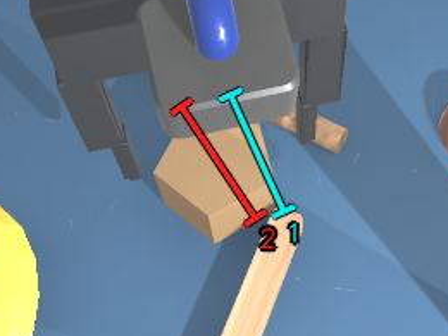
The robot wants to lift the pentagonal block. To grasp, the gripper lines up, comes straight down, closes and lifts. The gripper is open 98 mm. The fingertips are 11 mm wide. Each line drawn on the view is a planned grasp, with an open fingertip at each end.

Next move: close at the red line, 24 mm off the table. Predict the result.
It's held firmly, and lifts cleanly.
